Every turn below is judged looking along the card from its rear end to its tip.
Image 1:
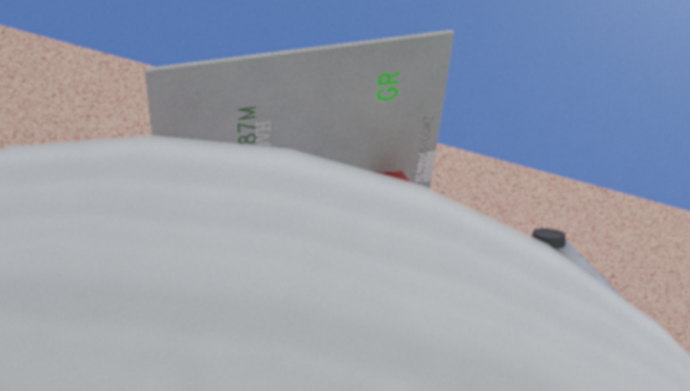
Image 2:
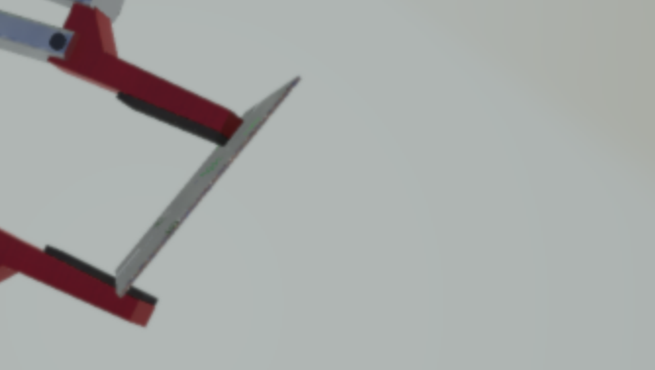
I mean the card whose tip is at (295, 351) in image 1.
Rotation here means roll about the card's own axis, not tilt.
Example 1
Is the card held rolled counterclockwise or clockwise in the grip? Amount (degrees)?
Counterclockwise, 14 deg
